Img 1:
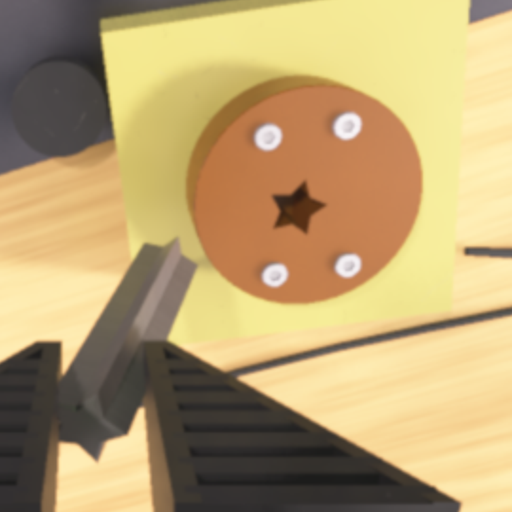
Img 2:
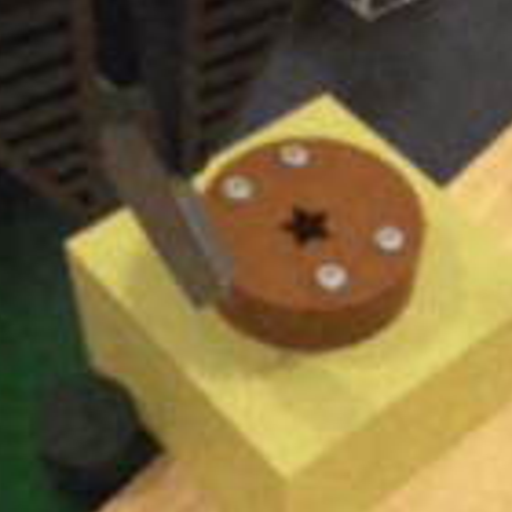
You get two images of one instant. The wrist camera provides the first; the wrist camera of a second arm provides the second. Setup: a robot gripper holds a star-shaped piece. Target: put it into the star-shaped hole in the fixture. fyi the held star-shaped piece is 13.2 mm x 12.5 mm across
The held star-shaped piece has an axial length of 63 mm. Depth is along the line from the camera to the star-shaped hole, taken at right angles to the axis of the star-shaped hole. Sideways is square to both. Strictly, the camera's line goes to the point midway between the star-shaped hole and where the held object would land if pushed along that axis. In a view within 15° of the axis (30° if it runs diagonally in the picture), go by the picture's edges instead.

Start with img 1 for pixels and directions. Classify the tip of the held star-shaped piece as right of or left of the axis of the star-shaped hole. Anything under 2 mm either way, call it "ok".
Left
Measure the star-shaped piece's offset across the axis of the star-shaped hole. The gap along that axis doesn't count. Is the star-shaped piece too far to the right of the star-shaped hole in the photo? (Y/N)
N
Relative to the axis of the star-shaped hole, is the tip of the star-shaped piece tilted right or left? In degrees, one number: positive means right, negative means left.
16
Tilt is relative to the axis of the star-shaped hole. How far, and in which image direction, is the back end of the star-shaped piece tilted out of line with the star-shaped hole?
16° to the left
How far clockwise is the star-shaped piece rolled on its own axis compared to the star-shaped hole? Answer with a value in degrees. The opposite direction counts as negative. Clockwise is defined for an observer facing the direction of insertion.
8
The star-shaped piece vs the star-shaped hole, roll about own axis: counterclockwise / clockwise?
Clockwise
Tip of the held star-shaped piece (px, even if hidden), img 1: (168, 260)
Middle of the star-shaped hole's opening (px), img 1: (296, 208)
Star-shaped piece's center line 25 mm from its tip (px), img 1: (142, 312)
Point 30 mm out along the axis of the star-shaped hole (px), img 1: (336, 255)
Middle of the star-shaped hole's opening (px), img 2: (306, 226)
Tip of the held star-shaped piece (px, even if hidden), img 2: (210, 285)
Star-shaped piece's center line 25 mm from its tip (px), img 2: (175, 226)
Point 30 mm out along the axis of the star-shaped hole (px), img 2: (311, 127)
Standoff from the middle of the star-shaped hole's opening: 8 mm
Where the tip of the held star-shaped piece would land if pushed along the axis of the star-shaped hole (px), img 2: (211, 308)
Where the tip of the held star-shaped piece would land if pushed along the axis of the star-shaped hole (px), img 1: (164, 247)
